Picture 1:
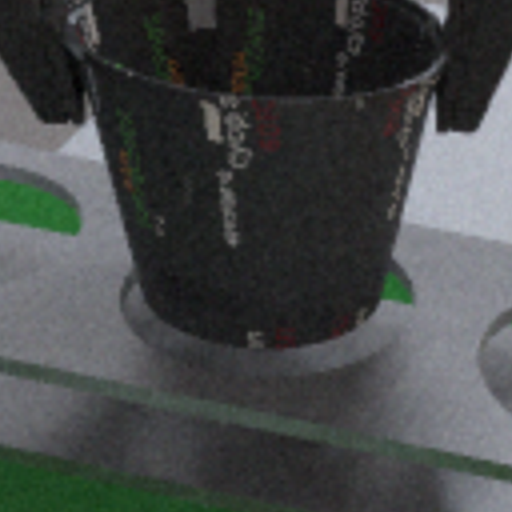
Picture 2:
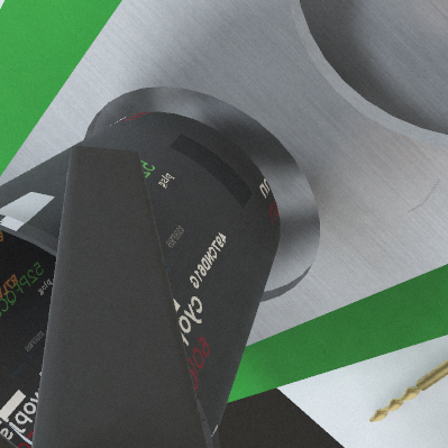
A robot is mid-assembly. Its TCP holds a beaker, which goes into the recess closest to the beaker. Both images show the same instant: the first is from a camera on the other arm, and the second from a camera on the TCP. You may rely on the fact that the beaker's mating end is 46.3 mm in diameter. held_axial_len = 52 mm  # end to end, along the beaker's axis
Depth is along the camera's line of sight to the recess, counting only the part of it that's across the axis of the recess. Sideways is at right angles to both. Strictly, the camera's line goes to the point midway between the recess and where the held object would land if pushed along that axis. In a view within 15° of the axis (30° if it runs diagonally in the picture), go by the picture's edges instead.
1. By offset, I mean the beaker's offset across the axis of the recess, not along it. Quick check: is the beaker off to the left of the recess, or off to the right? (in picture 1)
It's off to the left.
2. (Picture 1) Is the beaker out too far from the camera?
Yes
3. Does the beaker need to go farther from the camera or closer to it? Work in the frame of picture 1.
Closer to the camera, by 2 mm.
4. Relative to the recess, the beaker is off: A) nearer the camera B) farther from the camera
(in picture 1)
B
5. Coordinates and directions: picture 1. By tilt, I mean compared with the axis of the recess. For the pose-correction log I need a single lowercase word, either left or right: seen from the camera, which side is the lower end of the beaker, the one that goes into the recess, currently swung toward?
left
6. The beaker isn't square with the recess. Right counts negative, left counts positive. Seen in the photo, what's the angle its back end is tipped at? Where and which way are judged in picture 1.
-2°
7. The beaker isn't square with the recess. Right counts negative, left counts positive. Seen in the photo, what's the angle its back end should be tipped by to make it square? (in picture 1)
2°
